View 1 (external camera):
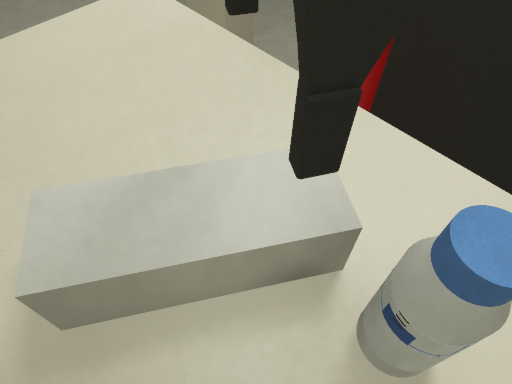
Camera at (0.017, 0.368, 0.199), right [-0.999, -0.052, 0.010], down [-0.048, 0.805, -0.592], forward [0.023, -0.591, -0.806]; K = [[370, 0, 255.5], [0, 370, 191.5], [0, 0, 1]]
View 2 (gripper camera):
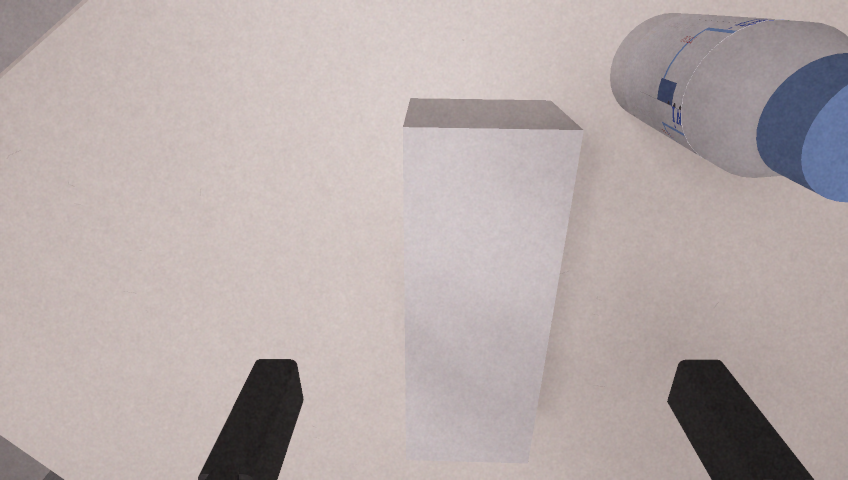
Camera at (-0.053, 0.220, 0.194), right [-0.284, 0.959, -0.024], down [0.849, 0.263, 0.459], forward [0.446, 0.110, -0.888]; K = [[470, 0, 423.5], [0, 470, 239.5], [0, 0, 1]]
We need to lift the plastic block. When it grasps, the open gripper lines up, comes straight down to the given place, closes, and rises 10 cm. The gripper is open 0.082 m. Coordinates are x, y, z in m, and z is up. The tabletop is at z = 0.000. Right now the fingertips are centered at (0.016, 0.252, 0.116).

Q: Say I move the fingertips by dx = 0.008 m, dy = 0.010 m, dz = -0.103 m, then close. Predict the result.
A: It's held firmly, and lifts cleanly.
